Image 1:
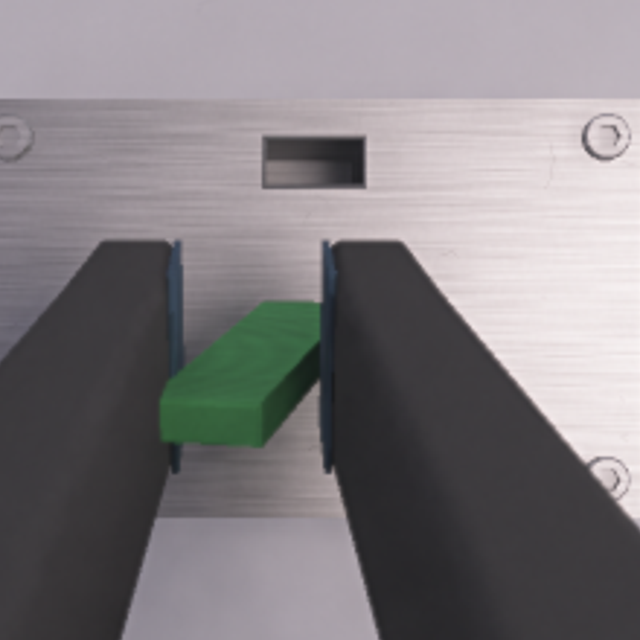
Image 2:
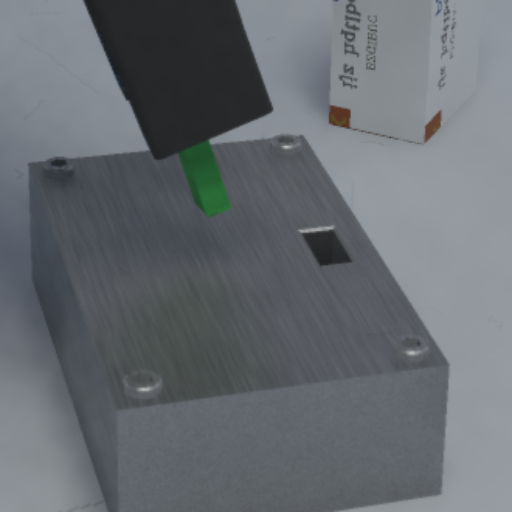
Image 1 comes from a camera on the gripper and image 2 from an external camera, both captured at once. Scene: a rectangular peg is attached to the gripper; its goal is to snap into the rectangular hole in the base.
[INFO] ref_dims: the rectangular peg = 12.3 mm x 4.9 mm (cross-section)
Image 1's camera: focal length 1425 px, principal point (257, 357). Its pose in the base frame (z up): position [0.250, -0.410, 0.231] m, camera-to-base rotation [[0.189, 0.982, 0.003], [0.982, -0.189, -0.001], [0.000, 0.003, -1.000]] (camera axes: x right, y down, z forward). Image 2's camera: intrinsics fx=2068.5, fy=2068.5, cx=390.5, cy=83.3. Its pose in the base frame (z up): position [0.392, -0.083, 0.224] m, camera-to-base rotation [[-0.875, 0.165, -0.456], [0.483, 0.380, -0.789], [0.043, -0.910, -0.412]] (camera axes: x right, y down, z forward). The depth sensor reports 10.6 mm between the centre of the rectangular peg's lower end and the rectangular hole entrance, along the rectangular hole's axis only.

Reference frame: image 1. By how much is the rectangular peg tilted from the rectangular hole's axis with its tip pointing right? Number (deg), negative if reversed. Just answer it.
+16

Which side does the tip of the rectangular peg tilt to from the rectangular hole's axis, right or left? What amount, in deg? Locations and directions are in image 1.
right, 16°

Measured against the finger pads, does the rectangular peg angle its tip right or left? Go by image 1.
right

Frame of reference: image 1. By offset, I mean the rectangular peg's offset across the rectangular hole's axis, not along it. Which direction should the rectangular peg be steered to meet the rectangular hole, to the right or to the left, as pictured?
It should be steered to the right.

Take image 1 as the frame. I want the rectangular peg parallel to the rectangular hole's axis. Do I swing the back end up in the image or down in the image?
up

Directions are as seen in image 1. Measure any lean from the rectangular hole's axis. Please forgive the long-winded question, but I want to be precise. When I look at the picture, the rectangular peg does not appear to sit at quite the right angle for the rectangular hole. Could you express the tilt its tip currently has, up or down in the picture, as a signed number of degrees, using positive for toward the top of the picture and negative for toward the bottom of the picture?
+15°

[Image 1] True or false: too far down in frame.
True

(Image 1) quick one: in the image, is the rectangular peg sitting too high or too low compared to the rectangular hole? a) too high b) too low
b
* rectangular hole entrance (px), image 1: (314, 162)
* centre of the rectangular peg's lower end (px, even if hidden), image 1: (309, 318)
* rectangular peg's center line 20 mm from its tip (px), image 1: (271, 357)
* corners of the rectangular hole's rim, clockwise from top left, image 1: (265, 139), (363, 139), (363, 185), (265, 185)
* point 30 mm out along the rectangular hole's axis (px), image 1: (324, 128)
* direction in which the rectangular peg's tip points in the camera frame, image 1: [0.27, -0.26, 0.93]
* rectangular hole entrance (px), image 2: (327, 245)
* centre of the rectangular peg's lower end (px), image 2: (213, 207)
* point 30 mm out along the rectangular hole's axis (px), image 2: (331, 106)
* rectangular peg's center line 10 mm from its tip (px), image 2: (197, 159)
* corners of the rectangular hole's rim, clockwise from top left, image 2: (301, 230), (332, 227), (353, 260), (320, 264)
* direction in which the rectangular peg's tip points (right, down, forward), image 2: [0.29, 0.93, 0.23]
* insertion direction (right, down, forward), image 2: [-0.04, 0.91, 0.41]
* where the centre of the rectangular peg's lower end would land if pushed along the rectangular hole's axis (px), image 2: (213, 256)
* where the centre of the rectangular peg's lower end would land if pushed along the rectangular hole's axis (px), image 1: (307, 320)
